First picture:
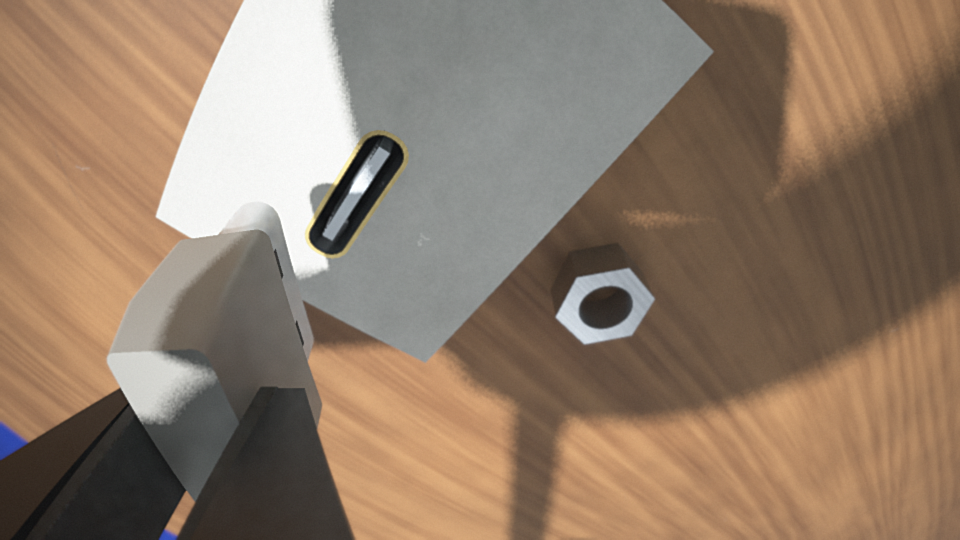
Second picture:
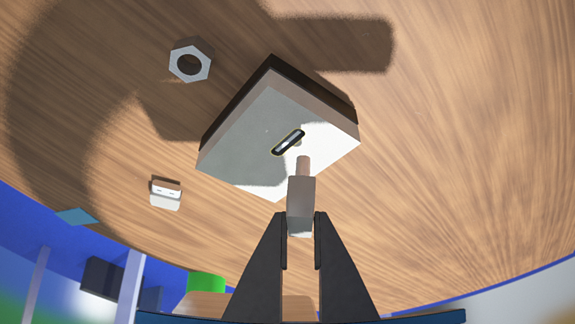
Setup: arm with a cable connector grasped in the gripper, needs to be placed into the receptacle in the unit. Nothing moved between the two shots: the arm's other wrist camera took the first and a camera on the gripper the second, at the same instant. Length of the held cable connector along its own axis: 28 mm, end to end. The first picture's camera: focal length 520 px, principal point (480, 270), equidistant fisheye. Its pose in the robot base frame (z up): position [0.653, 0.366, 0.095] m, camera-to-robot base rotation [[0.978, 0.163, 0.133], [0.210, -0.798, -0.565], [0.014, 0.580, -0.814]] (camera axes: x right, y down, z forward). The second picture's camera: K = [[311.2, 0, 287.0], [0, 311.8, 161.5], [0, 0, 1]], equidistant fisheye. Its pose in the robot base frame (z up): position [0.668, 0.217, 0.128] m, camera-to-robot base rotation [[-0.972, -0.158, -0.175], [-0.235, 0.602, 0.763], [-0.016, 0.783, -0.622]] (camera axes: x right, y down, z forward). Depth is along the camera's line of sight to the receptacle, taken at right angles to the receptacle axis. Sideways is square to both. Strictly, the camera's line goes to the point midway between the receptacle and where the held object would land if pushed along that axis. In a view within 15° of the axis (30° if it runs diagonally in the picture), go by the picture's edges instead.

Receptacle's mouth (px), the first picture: (353, 198)
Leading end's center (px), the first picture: (275, 282)
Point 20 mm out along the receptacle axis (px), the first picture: (321, 276)
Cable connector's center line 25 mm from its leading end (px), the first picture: (213, 425)
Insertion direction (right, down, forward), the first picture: [-0.01, -0.58, 0.81]
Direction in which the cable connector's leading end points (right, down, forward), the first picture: [-0.08, -0.50, 0.86]
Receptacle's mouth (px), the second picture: (287, 142)
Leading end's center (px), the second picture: (303, 169)
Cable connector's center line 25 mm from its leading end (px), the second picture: (300, 220)
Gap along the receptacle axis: 17.8 mm
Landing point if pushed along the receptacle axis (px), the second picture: (302, 139)
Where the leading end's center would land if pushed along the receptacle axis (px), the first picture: (309, 214)
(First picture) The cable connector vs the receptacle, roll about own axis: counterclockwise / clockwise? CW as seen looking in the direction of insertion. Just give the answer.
Counterclockwise
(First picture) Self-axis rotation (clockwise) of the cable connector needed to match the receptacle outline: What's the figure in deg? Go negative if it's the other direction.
+40
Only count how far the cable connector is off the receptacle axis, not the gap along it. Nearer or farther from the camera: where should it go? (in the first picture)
nearer
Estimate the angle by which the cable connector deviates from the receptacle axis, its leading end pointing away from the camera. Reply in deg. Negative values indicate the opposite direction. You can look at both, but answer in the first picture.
+6
